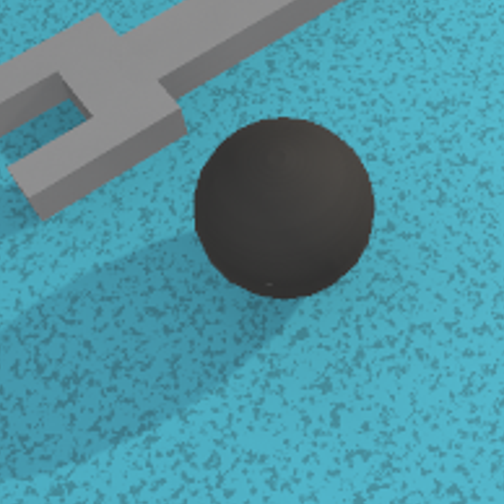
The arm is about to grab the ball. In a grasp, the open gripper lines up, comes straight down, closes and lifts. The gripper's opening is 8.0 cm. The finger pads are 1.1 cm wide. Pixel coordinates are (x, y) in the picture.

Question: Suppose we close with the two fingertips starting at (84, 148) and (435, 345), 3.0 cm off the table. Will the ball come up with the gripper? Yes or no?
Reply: No
